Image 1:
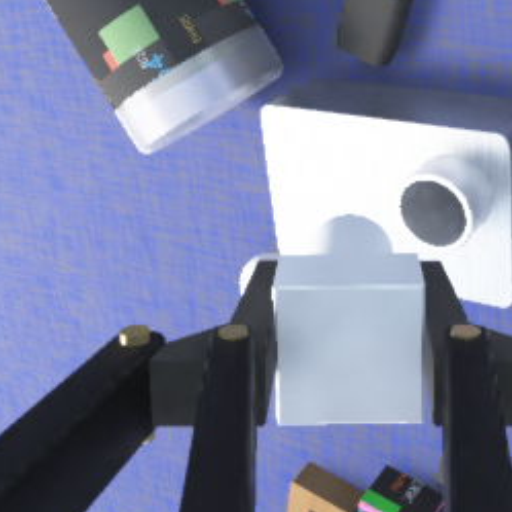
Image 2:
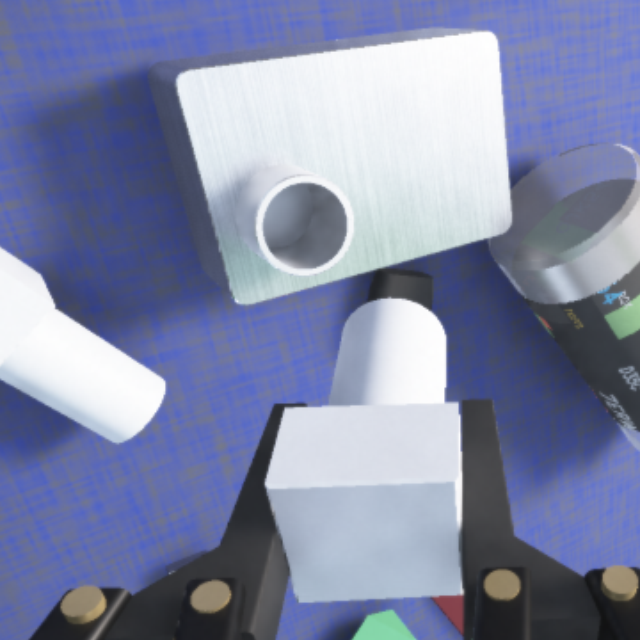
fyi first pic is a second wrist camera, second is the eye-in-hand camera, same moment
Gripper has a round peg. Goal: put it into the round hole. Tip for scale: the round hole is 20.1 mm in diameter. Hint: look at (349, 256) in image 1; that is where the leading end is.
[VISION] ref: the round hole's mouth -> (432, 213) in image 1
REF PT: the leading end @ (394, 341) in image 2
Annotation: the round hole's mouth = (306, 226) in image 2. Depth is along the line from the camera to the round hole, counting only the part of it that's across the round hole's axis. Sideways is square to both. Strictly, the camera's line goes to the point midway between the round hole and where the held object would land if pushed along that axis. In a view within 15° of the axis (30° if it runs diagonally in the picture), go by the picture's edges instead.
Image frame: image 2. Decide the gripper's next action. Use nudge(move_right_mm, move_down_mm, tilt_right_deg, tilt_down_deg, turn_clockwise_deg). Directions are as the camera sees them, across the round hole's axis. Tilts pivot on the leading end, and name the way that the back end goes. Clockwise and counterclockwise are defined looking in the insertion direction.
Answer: nudge(1.7, -12.2, 30, -12, 0)
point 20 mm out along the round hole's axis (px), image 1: (397, 247)
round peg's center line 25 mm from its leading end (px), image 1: (349, 299)
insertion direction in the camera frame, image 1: [0.51, -0.37, 0.78]
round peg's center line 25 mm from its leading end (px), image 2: (385, 427)
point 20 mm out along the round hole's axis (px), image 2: (341, 247)
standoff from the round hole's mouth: 46.2 mm
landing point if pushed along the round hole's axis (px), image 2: (306, 279)
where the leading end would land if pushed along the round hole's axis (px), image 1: (439, 174)
